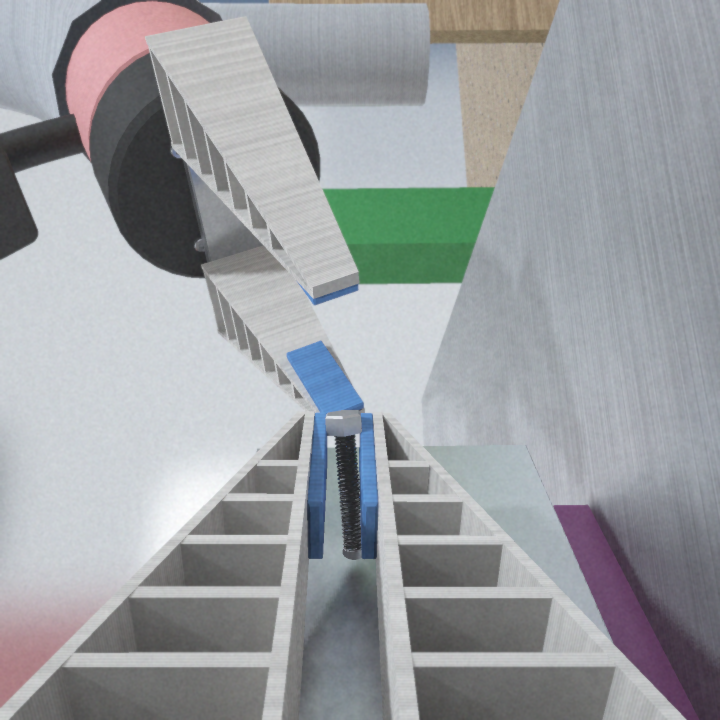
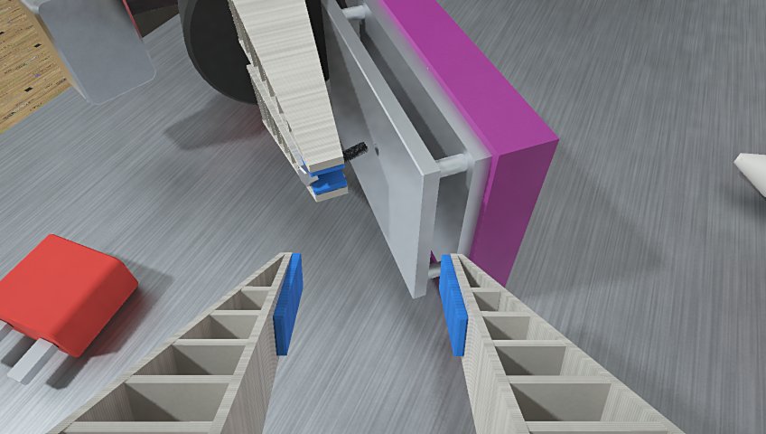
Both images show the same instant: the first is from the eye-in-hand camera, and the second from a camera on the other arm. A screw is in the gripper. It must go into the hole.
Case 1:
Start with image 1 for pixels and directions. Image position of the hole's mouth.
(354, 551)
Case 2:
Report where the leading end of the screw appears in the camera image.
(353, 547)
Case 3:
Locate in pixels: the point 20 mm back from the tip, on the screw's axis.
(345, 439)
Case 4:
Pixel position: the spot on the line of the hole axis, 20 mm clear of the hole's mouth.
(352, 462)
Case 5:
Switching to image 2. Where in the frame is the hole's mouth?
(376, 149)
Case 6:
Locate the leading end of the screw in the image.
(364, 146)
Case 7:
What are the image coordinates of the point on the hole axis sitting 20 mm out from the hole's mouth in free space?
(319, 164)
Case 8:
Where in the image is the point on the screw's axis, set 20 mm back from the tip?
(315, 171)
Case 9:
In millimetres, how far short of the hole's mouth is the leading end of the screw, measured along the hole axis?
3 mm
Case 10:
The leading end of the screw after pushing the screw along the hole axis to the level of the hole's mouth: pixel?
(374, 144)
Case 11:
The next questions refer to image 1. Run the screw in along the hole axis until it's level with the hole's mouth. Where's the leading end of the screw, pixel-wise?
(354, 562)
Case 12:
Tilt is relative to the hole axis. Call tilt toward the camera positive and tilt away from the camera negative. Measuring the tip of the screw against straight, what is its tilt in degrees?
+19°
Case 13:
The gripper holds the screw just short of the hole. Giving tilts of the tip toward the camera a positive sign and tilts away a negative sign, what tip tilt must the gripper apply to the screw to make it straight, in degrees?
-19°
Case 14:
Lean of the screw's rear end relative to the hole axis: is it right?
No
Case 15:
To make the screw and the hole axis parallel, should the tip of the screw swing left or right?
Left
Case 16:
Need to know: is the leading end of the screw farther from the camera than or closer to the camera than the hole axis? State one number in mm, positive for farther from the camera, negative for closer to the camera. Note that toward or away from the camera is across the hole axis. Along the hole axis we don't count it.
-3
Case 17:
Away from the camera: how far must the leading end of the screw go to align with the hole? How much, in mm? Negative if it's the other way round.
3
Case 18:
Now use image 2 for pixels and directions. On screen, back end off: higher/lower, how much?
Lower, 11°
